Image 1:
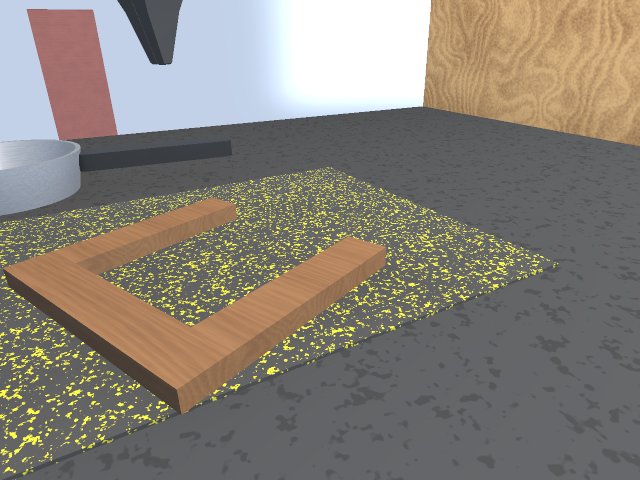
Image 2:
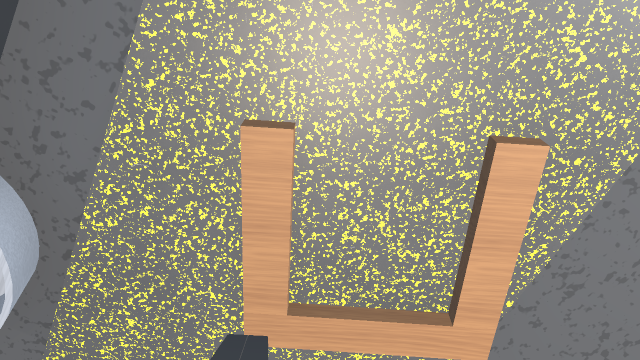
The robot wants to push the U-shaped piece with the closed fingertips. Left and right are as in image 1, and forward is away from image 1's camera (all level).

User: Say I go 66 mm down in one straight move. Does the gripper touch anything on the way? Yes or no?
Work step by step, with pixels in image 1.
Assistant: Path of the gripper's tip: (161, 64) to (179, 183)
Height above the table: 100 mm to 34 mm
Nothing is in the way.
Answer: No
